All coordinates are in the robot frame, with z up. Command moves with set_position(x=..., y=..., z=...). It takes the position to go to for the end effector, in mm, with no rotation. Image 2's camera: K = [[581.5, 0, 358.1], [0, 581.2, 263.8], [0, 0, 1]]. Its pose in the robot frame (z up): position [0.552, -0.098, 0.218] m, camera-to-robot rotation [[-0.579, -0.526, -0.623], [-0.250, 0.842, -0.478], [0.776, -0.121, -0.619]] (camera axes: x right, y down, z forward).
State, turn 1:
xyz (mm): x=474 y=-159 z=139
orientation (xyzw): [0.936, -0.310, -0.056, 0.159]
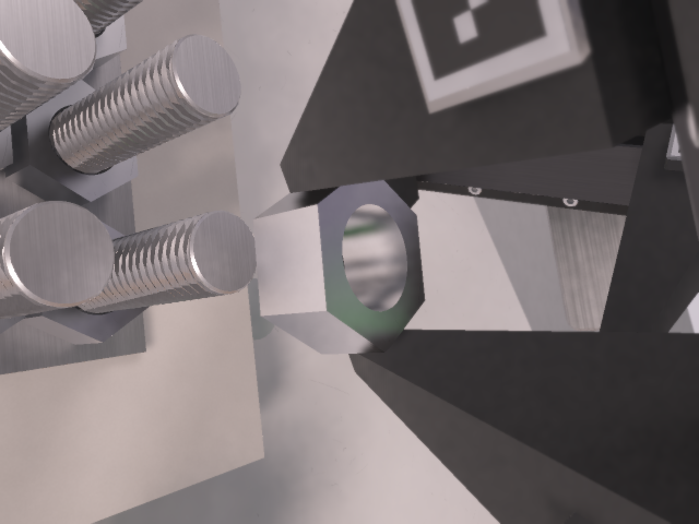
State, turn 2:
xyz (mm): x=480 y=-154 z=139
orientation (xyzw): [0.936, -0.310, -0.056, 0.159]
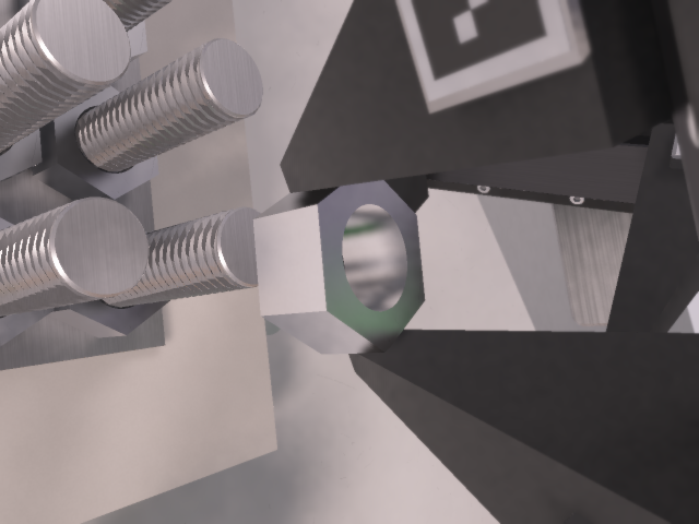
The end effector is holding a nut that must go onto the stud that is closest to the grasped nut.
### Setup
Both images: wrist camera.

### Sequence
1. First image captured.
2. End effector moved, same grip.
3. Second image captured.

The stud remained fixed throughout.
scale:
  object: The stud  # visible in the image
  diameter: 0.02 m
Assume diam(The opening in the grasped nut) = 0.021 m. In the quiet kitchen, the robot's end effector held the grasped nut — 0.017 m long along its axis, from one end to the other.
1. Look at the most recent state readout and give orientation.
[0.936, -0.310, -0.056, 0.159]
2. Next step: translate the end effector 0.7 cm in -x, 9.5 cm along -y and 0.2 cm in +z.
set_position(x=473, y=-249, z=141)
